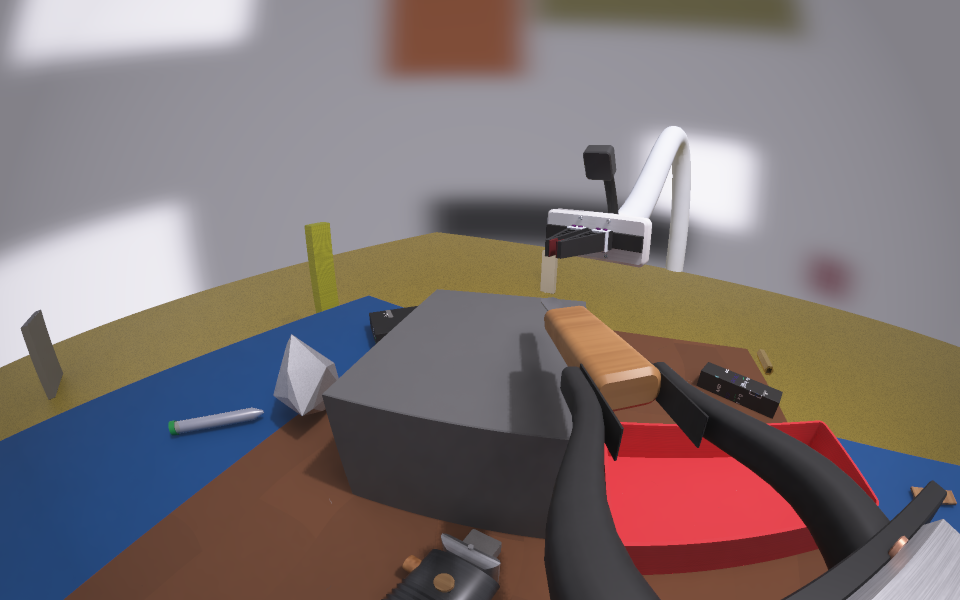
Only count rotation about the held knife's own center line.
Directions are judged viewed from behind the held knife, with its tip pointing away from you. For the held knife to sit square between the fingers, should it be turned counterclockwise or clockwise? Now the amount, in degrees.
clockwise, 7°

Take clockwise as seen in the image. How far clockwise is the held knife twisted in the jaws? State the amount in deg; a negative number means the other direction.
-7

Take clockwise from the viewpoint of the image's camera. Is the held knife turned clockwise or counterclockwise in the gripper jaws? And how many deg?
counterclockwise, 7°
